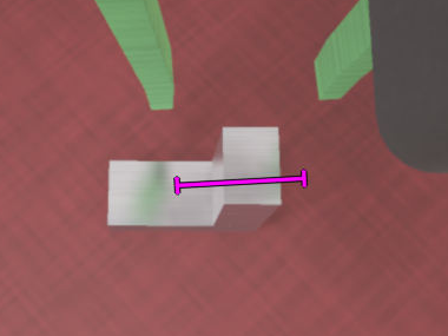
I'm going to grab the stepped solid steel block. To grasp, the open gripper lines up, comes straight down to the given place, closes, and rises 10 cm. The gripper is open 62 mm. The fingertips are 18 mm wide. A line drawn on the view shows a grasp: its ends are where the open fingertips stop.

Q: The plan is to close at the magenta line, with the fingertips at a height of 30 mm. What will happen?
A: It's held firmly, and lifts cleanly.
